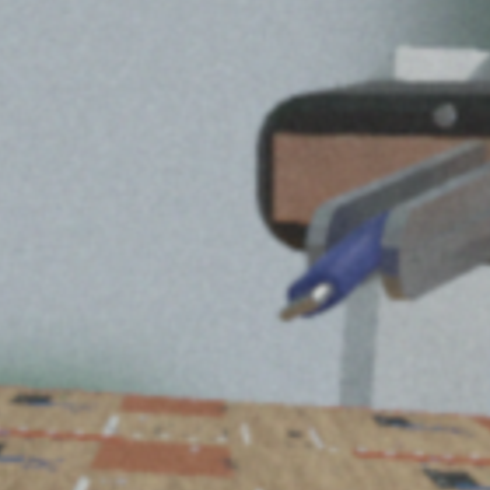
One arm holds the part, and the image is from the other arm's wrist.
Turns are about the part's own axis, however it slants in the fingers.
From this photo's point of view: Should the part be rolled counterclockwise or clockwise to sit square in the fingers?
Clockwise
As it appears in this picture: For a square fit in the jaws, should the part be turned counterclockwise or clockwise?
Clockwise
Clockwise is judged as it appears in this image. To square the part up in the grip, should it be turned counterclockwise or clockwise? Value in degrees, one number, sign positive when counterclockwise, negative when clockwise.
-29
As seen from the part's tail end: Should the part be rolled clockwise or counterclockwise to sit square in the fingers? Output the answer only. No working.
Counterclockwise
